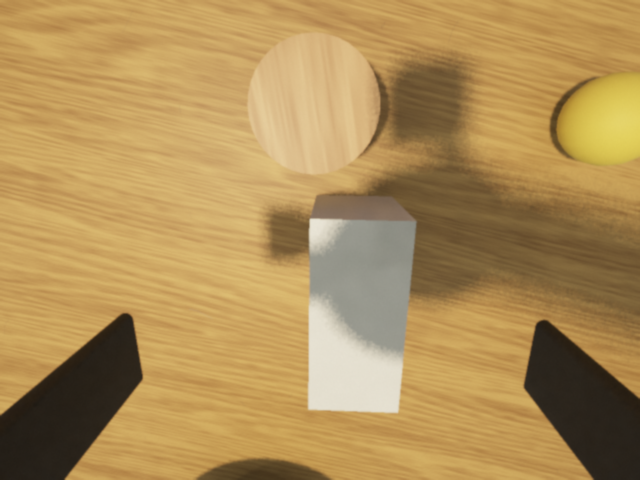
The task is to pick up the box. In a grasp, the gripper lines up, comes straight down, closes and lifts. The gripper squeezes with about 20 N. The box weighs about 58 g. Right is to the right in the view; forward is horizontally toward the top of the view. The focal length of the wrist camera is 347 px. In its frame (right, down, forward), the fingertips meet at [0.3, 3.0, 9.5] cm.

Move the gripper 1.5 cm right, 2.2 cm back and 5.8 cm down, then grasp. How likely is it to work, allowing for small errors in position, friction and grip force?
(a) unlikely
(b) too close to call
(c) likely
c
